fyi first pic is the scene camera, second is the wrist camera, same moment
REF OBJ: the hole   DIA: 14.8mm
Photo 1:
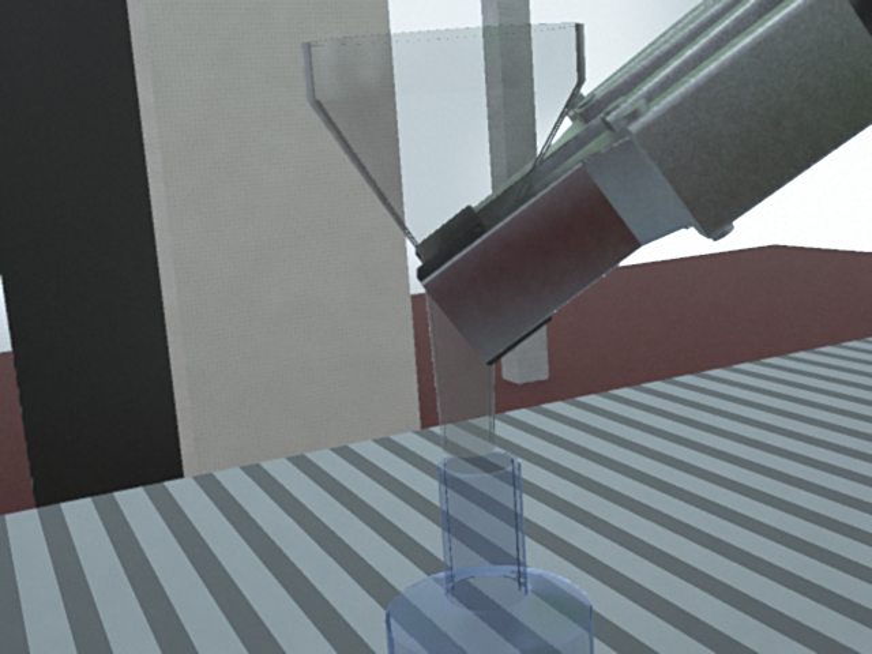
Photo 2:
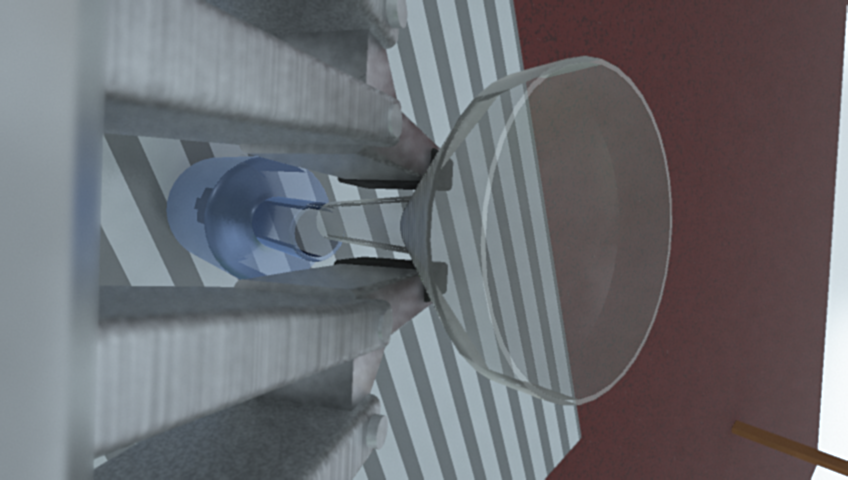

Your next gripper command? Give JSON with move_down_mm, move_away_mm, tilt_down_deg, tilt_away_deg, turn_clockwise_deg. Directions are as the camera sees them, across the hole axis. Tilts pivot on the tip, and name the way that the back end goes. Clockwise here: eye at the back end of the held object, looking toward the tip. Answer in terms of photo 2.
{"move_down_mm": 4.1, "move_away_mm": -1.4, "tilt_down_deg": 4, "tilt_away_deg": 0, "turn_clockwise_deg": 0}
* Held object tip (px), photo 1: (468, 447)
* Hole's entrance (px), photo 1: (478, 462)
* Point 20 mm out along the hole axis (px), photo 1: (472, 370)
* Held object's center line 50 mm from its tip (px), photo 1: (453, 205)
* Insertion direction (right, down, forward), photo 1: [0.07, 0.98, 0.18]
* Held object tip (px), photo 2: (333, 221)
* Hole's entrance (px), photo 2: (318, 232)
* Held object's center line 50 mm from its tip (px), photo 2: (455, 227)
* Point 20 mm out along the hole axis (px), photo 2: (354, 240)
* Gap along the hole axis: 4.7 mm
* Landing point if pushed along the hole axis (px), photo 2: (325, 219)
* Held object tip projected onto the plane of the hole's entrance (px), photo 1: (470, 469)
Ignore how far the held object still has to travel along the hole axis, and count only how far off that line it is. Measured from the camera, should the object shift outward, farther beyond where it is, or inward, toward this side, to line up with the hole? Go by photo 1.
Outward
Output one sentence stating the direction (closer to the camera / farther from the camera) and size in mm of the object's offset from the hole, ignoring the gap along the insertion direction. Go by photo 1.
The object is 3.9 mm closer to the camera.
